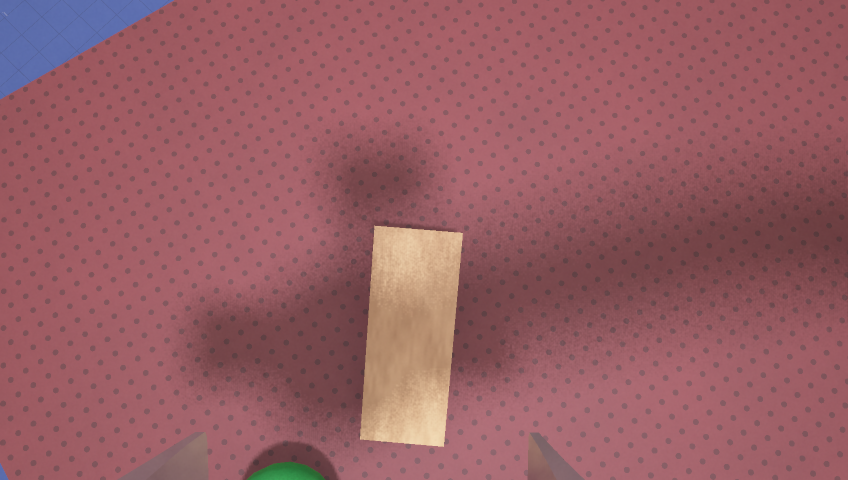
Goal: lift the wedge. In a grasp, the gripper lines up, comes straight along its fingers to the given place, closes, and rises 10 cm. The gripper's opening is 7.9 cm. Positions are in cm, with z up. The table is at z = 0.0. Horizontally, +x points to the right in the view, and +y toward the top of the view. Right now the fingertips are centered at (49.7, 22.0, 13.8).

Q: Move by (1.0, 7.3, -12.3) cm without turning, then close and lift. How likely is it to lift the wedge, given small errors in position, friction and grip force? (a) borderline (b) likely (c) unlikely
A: b
